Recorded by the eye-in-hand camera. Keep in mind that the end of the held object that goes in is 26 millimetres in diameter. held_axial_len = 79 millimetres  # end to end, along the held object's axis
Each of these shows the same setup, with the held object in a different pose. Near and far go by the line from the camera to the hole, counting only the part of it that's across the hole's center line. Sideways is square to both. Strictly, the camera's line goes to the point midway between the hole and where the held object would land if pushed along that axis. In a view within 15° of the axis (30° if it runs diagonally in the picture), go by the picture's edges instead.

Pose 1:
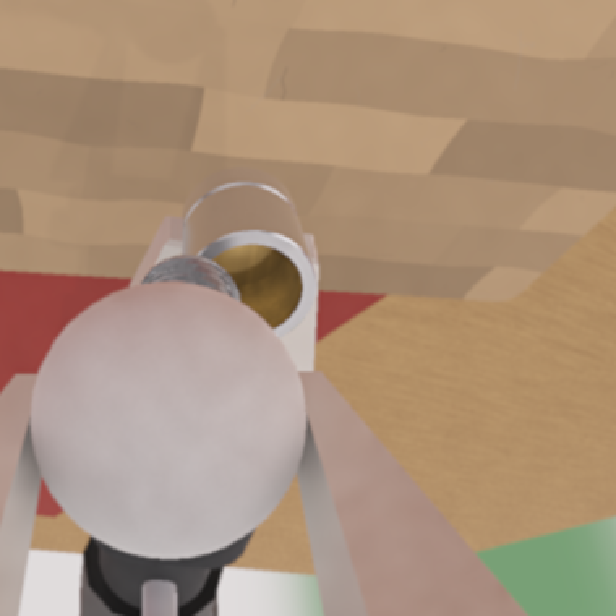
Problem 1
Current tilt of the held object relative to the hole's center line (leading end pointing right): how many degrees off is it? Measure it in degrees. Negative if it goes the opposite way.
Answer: 3
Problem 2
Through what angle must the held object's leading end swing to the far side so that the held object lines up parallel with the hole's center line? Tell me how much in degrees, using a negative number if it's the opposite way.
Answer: -11
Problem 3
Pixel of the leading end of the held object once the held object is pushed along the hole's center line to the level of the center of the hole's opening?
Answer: [187, 293]

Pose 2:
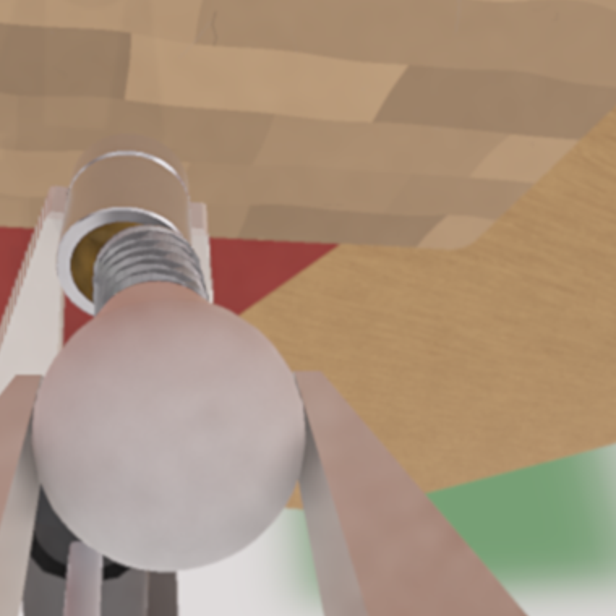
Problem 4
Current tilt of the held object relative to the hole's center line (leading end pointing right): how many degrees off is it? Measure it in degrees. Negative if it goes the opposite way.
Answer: -4
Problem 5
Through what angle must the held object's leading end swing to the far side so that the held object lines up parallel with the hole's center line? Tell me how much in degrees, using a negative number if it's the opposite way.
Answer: -4
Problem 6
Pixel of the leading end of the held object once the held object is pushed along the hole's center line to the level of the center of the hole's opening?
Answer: [146, 264]

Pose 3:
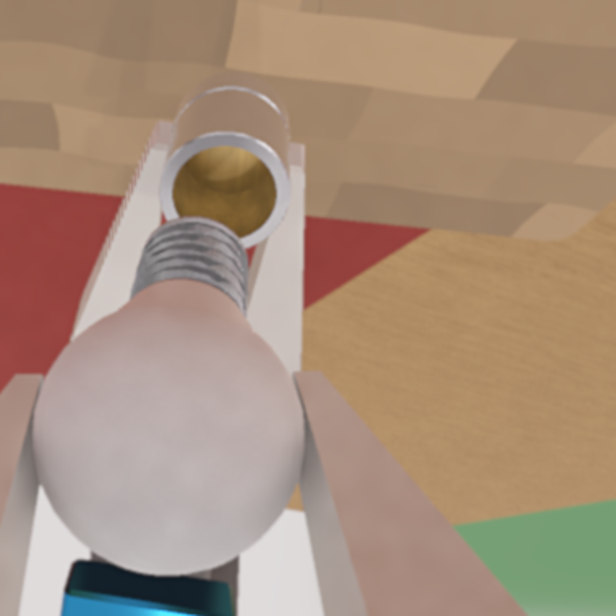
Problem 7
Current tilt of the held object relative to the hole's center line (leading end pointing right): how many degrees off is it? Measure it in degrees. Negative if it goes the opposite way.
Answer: 0
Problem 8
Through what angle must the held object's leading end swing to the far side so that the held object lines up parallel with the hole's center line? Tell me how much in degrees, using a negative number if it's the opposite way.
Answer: 0
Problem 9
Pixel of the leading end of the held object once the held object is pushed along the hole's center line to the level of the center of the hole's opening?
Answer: [202, 210]

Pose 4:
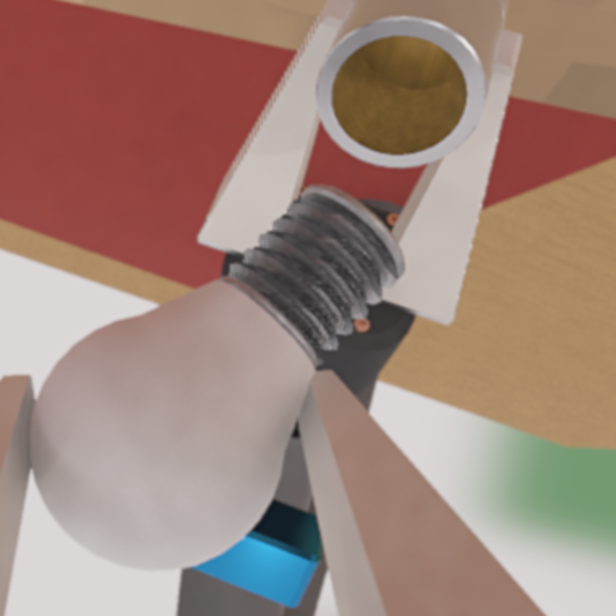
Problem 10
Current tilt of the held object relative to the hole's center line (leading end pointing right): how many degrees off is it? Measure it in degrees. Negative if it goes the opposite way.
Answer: 23
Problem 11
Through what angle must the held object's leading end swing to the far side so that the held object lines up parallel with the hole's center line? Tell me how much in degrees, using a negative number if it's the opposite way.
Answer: 25
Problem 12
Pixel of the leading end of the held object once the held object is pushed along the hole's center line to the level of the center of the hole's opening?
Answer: [386, 139]

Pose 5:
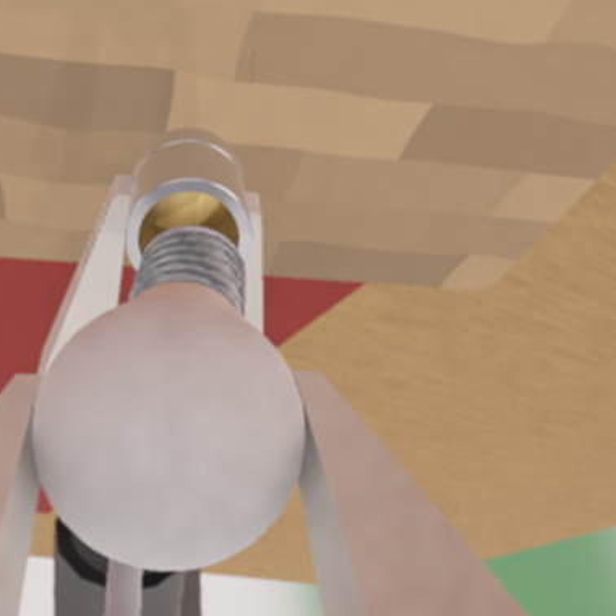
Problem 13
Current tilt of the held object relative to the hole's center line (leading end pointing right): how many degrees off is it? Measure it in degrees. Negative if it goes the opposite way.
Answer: 5
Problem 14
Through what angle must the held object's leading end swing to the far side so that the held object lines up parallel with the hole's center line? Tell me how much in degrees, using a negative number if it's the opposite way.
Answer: 2
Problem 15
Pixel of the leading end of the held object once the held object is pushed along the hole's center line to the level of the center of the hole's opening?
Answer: [191, 234]

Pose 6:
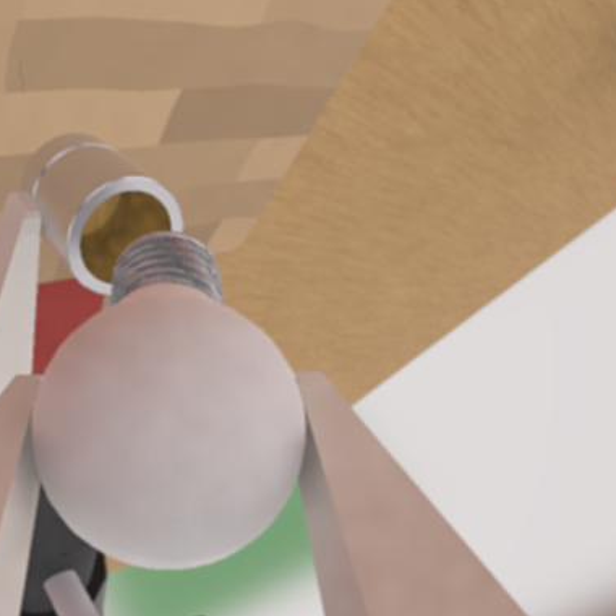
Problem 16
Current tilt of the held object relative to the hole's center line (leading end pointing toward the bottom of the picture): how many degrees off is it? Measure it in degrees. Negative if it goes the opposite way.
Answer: -20
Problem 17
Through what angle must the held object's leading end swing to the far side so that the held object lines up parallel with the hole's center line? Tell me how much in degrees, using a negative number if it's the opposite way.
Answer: -18
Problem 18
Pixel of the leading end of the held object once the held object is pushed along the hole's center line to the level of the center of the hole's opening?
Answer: [126, 239]

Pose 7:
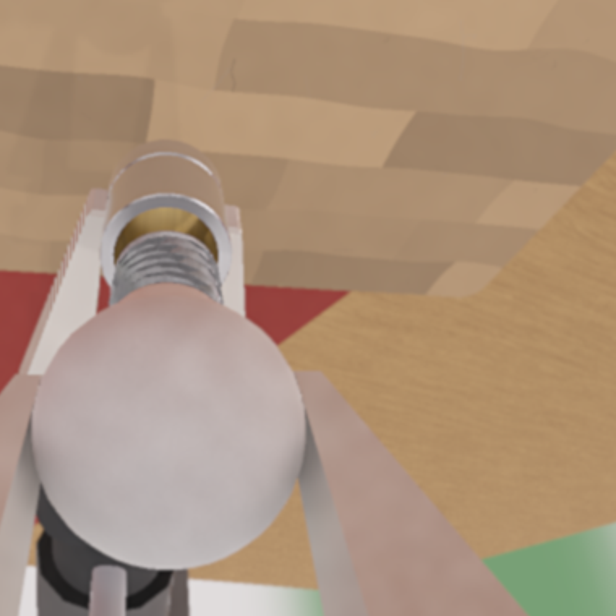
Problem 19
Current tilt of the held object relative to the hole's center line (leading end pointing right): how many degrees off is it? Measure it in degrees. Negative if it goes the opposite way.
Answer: 0
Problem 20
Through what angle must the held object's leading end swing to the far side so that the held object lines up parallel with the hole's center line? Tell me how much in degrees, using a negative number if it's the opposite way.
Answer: 0
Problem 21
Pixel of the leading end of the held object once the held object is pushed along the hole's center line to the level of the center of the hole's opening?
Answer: [165, 257]
